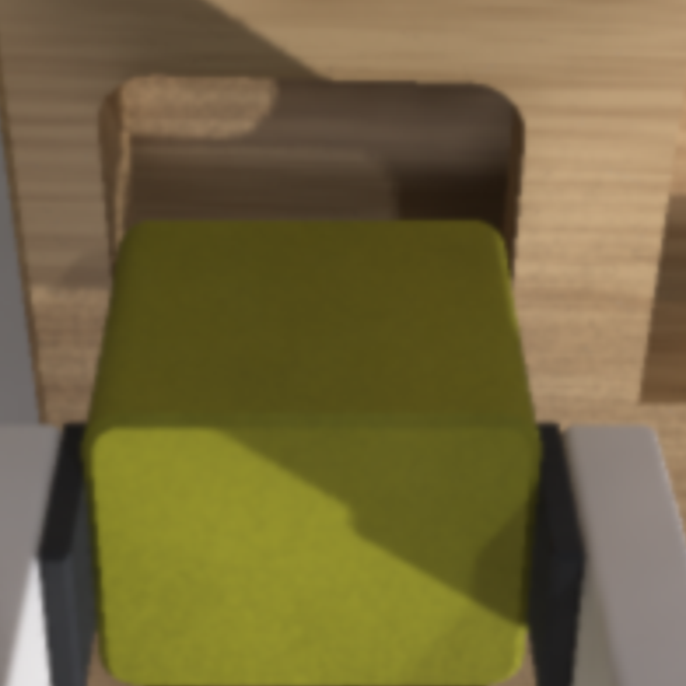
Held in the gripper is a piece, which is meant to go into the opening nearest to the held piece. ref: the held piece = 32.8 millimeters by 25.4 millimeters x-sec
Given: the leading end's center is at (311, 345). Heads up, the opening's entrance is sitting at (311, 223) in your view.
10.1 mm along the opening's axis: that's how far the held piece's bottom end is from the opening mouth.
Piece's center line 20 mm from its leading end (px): (311, 473)
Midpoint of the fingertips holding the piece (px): (311, 495)
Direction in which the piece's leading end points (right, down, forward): [0.00, -0.55, 0.83]
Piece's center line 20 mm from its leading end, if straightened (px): (300, 501)
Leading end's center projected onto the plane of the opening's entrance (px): (316, 276)
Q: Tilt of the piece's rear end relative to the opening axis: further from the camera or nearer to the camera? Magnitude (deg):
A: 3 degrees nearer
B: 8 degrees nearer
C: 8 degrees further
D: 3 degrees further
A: B
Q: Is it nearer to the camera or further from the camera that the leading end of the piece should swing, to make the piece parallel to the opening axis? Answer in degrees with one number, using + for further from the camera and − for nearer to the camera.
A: -8
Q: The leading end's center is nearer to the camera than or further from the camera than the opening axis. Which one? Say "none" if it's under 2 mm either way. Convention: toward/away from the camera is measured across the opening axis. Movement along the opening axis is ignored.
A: Further
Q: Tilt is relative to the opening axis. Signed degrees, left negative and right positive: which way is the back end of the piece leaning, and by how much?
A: +2°
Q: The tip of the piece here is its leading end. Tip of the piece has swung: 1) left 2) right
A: 1
